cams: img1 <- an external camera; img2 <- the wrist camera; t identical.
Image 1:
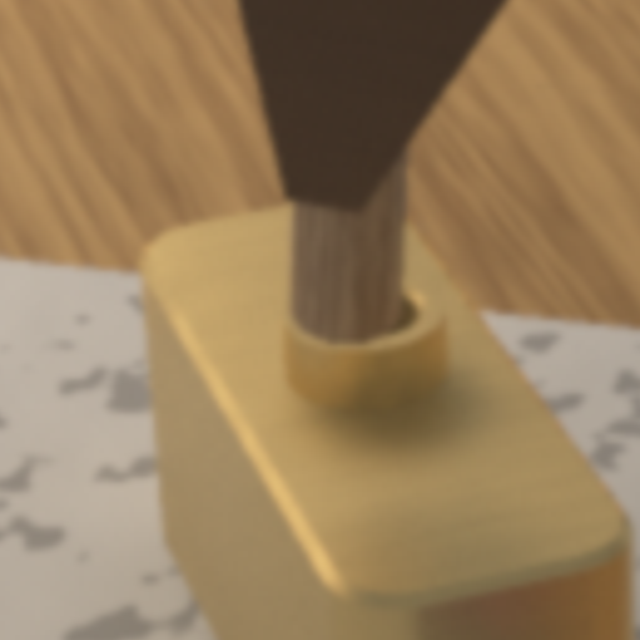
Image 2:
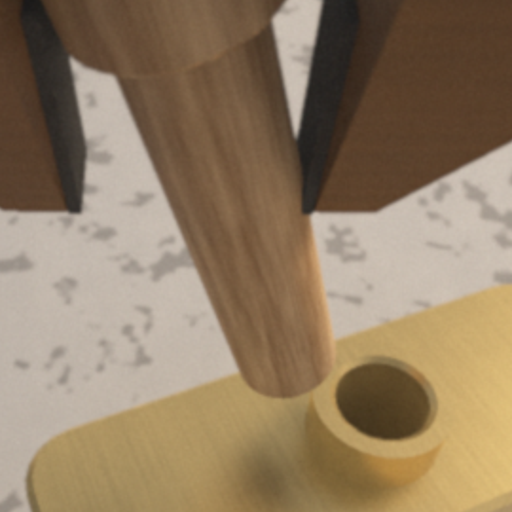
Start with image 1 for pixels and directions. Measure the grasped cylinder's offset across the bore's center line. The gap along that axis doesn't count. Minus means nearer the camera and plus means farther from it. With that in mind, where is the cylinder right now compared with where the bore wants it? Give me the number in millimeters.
-15 mm
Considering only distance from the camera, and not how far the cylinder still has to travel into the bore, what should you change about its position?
Move it farther from the camera
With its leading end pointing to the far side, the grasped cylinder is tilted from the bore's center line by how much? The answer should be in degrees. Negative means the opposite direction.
+16
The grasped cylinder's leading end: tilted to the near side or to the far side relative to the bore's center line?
far side
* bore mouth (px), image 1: [363, 309]
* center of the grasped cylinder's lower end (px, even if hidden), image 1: [345, 311]
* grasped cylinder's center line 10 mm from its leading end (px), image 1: [347, 254]
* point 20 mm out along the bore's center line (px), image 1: [355, 170]
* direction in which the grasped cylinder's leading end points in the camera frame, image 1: [-0.03, 0.73, 0.69]
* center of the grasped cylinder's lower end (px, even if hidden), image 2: [287, 359]
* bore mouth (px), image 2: [383, 396]
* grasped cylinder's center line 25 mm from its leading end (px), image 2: [250, 239]
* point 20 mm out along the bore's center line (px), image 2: [417, 303]
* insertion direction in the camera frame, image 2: [-0.02, 0.63, 0.78]
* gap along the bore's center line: 8 mm
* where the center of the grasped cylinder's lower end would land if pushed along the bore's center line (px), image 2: [281, 393]
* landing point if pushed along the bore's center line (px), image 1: [349, 368]
